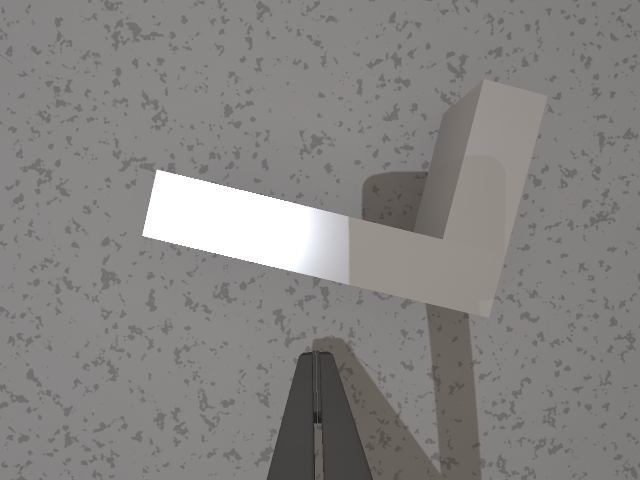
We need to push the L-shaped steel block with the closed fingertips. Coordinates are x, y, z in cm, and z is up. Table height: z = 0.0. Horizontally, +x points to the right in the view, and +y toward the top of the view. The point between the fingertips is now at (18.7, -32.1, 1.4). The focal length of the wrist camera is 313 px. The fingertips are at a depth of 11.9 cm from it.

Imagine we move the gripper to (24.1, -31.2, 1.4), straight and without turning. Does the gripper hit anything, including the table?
No
